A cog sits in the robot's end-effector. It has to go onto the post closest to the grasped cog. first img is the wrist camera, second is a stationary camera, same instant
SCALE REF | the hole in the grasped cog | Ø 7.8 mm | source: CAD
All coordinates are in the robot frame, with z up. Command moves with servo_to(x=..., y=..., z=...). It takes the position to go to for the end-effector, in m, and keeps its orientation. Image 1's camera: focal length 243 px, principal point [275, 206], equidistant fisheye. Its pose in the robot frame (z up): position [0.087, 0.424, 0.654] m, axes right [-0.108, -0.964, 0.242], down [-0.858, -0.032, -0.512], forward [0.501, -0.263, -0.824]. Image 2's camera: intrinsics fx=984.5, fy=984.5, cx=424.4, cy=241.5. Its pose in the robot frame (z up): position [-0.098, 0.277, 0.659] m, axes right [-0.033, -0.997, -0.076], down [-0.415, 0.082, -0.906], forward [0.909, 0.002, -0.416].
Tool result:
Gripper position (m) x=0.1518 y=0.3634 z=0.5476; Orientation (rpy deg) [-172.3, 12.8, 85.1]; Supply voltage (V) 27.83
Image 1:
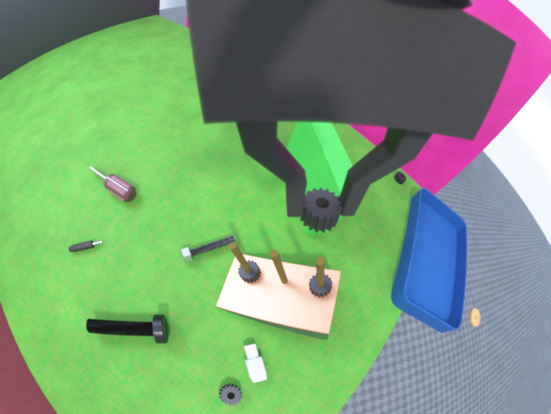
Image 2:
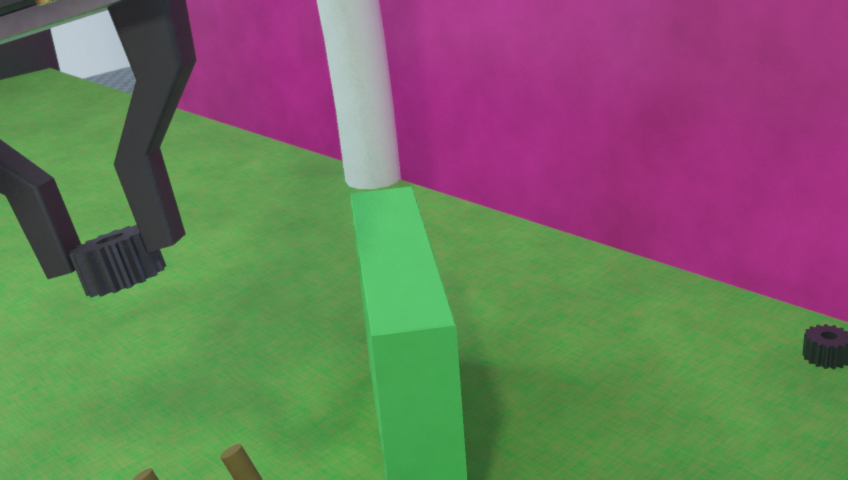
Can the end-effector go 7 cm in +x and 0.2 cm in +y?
servo_to(x=0.2218, y=0.3654, z=0.5476)
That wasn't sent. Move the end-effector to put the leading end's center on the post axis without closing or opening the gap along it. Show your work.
Now at x=0.1518 y=0.3634 z=0.5476
Move by x=-0.0009 y=0.0001 z=0.0001
x: 0.1518 - 0.0009 = 0.1509
y: 0.3634 + 0.0001 = 0.3635
z: 0.5476 + 0.0001 = 0.5477
So: servo_to(x=0.1509, y=0.3635, z=0.5477)
